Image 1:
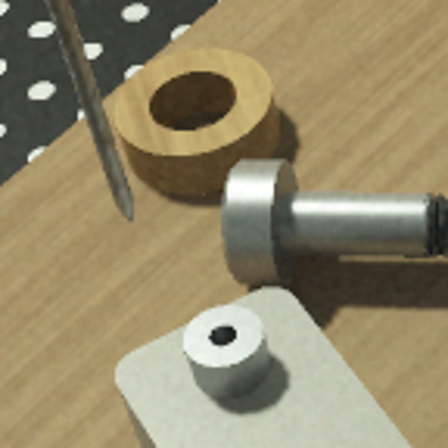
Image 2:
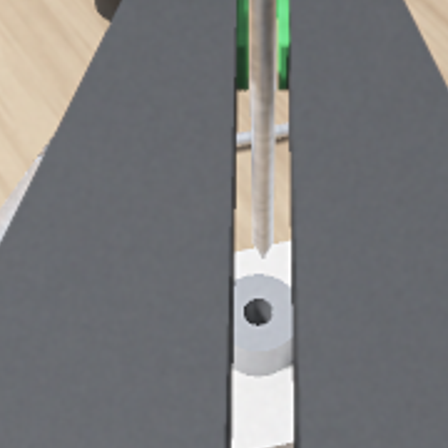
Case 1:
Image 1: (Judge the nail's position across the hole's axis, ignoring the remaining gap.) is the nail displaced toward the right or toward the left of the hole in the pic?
toward the left

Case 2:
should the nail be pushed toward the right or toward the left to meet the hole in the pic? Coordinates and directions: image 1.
toward the right
